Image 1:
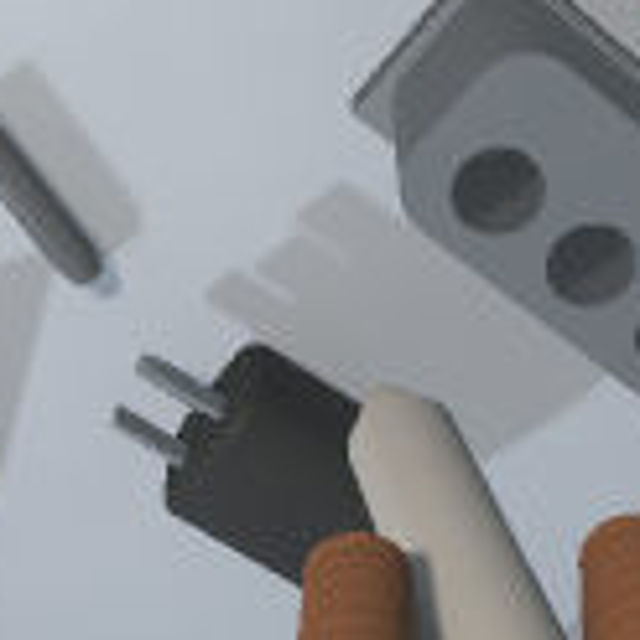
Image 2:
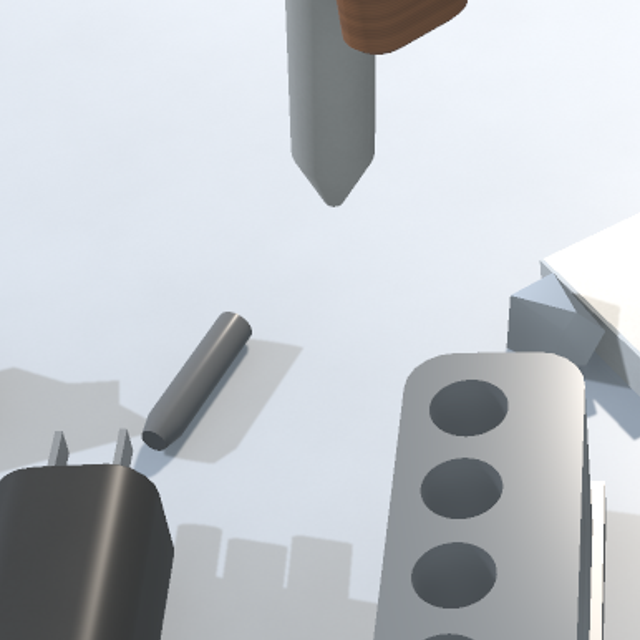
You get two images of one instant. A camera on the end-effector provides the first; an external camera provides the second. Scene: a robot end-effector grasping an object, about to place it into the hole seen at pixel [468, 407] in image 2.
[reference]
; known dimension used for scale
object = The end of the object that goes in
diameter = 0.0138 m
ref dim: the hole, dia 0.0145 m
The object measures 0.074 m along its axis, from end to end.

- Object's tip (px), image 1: (382, 395)
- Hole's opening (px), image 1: (498, 192)
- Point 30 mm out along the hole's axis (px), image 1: (518, 275)
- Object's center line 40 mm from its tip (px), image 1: (462, 574)
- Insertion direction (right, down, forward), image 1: [-0.02, -0.50, 0.86]
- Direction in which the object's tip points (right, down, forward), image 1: [-0.21, -0.48, 0.85]
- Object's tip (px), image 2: (333, 199)
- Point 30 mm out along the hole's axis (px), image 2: (455, 285)
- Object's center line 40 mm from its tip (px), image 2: (331, 27)
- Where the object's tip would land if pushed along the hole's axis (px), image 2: (362, 380)
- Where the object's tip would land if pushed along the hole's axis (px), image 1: (376, 257)

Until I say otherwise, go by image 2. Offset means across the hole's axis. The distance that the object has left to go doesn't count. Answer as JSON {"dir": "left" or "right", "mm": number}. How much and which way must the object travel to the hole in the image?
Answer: {"dir": "right", "mm": 18}

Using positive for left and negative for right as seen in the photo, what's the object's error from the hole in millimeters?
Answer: +18 mm

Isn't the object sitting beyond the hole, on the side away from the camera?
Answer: Yes

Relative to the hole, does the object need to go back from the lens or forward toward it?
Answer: Forward toward the lens, 11 mm.

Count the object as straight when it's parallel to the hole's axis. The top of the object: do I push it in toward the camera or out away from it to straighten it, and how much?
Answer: Out away from the camera, 9.4 degrees

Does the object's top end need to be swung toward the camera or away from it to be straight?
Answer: The top end needs to be swung away from the camera.
